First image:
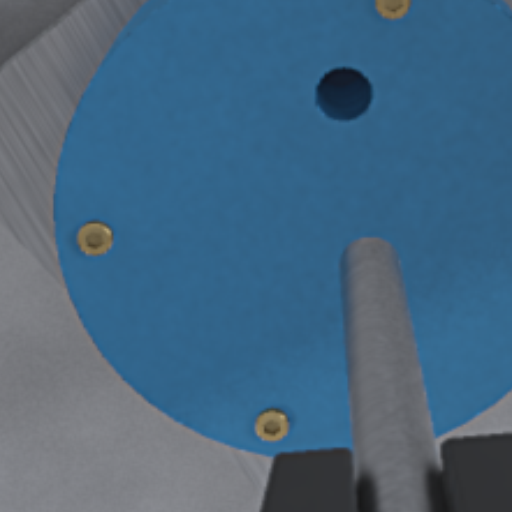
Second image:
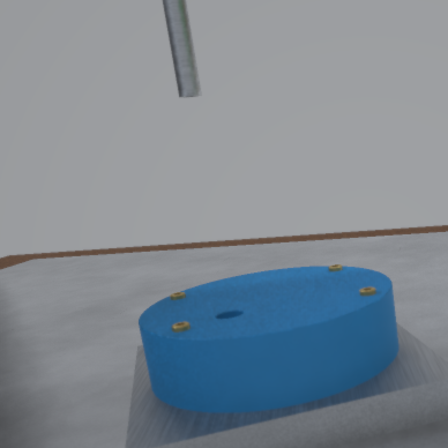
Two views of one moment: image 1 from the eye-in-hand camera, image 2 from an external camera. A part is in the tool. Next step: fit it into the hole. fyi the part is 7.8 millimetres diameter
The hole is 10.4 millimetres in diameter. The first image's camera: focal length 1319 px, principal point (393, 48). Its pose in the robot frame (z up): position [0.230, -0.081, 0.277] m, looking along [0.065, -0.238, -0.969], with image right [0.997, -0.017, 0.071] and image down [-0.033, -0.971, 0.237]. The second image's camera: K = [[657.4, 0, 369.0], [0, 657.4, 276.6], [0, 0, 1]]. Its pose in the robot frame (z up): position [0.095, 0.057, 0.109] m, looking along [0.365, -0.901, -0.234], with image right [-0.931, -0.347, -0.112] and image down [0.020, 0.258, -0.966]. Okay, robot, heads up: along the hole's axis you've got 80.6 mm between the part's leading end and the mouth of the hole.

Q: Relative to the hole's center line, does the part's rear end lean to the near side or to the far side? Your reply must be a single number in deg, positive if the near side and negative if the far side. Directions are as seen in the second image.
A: 0
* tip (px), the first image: (369, 266)
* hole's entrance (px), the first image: (344, 94)
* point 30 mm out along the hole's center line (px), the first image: (350, 144)
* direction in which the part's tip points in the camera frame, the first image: [-0.07, -0.24, 0.97]
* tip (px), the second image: (190, 96)
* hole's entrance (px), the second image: (229, 314)
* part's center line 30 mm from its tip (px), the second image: (175, 5)
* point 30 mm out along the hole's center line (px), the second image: (216, 237)
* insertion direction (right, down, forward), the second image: [0.11, 0.97, 0.23]
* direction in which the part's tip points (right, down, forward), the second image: [0.11, 0.97, 0.23]
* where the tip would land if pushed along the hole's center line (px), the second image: (227, 314)
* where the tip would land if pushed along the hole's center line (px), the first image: (346, 93)
